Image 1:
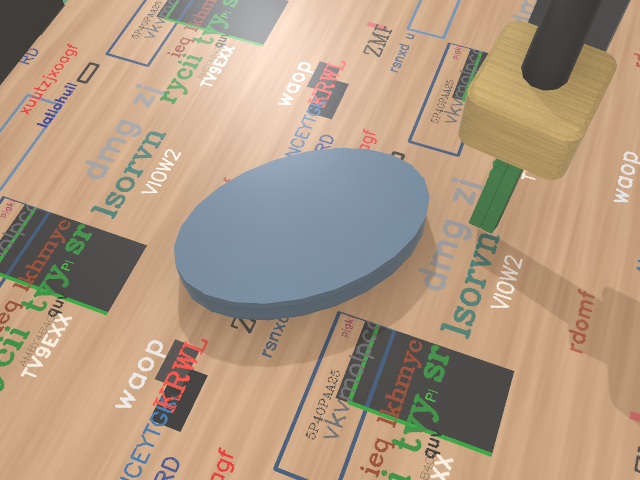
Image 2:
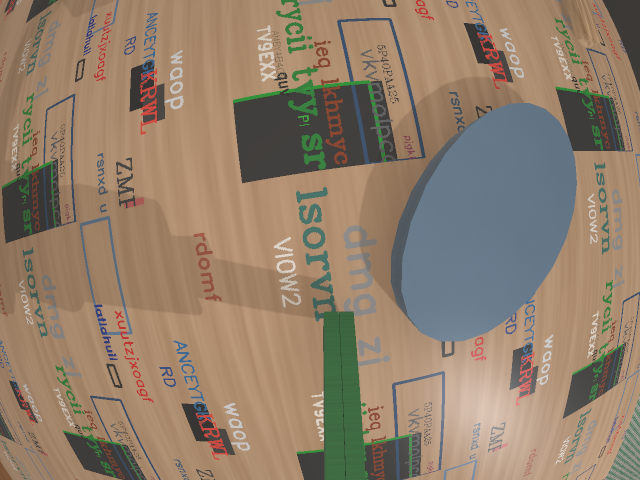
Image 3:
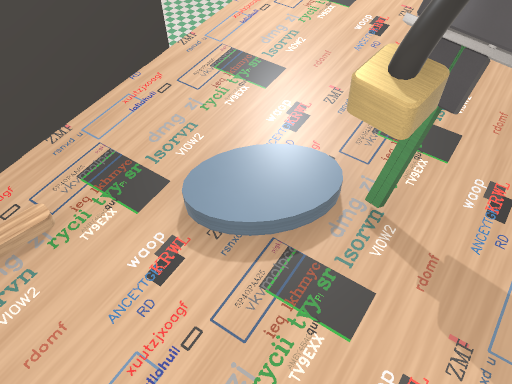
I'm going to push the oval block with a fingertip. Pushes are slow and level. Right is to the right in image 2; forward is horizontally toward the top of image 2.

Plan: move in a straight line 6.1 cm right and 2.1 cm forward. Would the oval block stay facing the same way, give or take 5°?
No

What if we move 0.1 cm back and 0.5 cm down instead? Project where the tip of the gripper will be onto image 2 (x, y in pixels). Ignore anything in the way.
(336, 317)

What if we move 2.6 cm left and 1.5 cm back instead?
(277, 351)

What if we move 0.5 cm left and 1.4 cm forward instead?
(326, 288)

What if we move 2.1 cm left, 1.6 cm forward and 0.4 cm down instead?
(287, 282)
